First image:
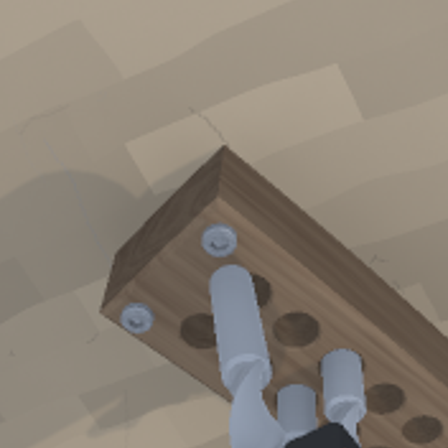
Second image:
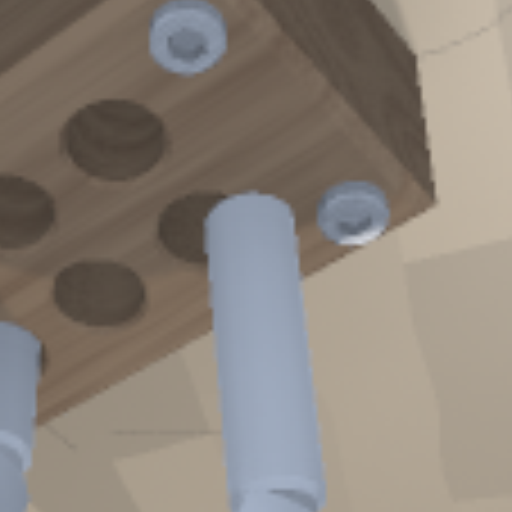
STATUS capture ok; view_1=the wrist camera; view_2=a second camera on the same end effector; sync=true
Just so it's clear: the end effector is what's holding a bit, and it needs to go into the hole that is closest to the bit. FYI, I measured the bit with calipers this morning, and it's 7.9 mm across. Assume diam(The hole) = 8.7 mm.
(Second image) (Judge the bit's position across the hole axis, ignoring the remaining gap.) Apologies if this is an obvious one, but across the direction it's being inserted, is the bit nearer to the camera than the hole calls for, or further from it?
nearer
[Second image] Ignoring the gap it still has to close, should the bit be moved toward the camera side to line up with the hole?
No
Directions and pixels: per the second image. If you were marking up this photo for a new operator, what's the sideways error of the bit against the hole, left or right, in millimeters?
Right, 4 mm
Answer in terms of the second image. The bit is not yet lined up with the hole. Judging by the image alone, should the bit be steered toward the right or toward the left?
Toward the left
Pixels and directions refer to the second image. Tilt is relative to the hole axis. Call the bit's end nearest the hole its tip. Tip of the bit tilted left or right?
Left
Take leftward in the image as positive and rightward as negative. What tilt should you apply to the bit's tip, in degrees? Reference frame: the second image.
-3°
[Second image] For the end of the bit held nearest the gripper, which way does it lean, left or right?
right
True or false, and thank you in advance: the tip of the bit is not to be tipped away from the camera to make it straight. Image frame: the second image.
False
